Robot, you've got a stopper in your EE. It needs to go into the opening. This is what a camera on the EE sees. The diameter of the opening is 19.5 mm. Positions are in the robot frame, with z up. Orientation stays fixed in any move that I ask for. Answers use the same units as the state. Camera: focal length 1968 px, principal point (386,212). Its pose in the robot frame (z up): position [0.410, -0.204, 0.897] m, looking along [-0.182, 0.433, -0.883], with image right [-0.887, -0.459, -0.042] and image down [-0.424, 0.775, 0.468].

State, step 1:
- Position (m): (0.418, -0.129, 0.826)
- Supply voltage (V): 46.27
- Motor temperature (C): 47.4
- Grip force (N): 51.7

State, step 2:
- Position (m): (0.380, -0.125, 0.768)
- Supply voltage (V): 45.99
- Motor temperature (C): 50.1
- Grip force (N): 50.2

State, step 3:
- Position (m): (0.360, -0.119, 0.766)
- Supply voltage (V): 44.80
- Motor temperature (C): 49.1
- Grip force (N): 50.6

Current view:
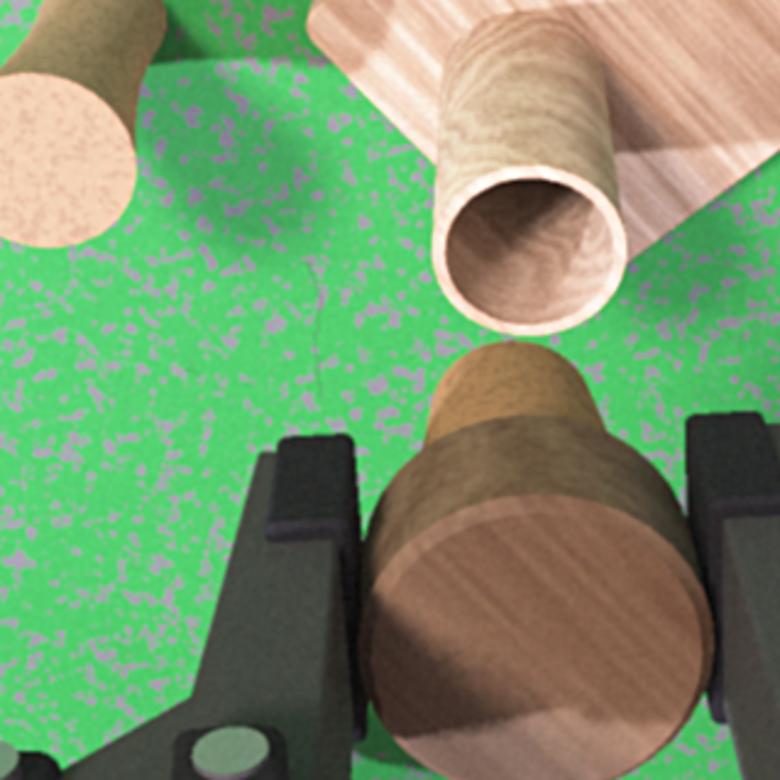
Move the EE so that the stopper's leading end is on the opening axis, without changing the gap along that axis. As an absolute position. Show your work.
Now at (0.360, -0.119, 0.766)
Move by (-0.006, 0.006, 0.000)
x: 0.360 - 0.006 = 0.354
y: -0.119 + 0.006 = -0.113
z: 0.766 + 0.000 = 0.766
Answer: (0.354, -0.113, 0.766)

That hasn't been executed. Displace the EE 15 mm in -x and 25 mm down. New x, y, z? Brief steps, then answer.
Now at (0.360, -0.119, 0.766)
Move by (-0.015, 0.000, -0.025)
x: 0.360 - 0.015 = 0.345
y: -0.119 + 0.000 = -0.119
z: 0.766 - 0.025 = 0.741
Answer: (0.345, -0.119, 0.741)
